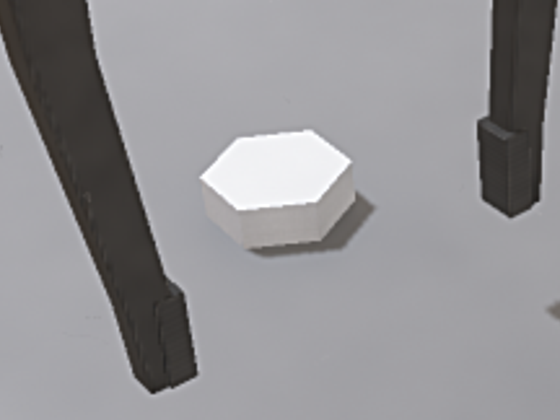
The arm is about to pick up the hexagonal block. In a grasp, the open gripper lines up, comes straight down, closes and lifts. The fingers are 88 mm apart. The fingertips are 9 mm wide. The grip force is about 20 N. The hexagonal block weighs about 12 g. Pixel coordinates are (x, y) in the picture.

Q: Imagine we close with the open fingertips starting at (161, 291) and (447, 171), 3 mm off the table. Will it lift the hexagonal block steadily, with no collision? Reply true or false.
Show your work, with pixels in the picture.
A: Way in: clear.
The fingers overlap it by 10 mm from their tips.
They only catch its edge, so the first finger pushes it aside.
Answer: false
